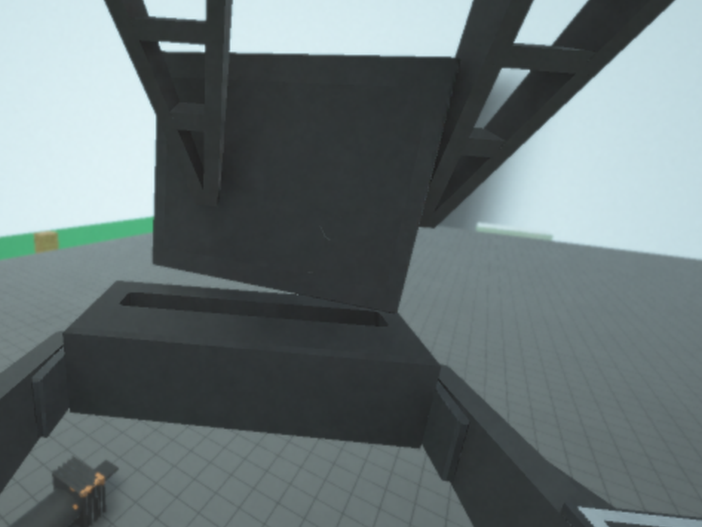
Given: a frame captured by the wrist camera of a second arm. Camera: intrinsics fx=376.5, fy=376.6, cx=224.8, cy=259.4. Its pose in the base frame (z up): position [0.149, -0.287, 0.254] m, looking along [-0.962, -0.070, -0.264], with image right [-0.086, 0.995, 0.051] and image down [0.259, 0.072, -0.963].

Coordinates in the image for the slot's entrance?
(250, 308)
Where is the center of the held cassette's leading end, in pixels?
(265, 282)
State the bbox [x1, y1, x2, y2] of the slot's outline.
[117, 291, 390, 327]
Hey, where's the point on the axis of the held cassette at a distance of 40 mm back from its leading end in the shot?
(289, 98)
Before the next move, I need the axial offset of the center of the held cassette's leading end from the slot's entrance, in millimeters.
4.2 mm
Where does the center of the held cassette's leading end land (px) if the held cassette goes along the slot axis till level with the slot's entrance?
(264, 299)
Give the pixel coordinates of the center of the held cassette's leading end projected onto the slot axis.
(252, 291)
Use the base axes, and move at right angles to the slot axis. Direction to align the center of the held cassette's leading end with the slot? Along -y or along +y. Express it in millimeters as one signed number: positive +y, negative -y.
-3.1
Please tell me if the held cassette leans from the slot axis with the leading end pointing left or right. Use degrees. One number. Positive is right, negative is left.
-2
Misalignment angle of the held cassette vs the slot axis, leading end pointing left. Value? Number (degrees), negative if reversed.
+2
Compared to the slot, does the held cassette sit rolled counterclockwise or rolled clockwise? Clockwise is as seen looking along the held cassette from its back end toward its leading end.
clockwise
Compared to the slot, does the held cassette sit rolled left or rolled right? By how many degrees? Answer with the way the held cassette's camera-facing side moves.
left, 14°
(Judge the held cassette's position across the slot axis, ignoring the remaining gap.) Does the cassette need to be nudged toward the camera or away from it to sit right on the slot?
Toward it
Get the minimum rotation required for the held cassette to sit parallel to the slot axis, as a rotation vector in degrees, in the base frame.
[2, 0, 0]
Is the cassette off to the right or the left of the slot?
It's off to the right.
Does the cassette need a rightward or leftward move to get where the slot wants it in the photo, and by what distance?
Leftward, 2.9 mm
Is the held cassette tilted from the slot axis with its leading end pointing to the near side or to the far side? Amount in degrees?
0°
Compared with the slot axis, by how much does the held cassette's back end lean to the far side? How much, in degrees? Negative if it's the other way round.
0
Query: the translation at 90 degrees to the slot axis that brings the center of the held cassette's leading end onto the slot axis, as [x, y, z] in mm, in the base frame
[5.8, -3.1, -0.2]
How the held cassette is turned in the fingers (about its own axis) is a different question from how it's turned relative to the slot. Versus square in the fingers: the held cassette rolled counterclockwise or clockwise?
clockwise
